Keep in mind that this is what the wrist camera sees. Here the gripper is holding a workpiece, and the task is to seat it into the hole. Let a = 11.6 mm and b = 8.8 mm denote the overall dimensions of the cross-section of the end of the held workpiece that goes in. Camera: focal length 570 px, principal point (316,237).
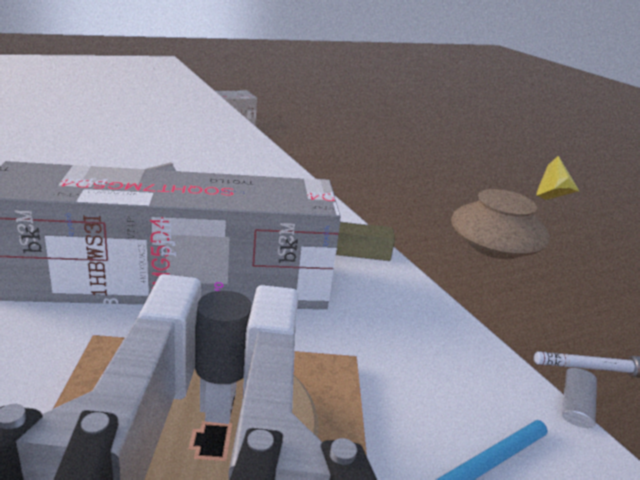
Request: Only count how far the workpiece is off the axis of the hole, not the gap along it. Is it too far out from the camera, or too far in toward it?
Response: Too far in toward the camera, 3.0 mm.
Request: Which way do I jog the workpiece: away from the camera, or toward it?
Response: away
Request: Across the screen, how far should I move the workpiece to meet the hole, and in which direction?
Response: 1.8 mm to the left
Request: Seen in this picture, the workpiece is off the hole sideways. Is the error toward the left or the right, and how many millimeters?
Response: Toward the right, 1.8 mm
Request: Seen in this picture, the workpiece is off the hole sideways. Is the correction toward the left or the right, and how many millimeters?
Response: Toward the left, 1.8 mm
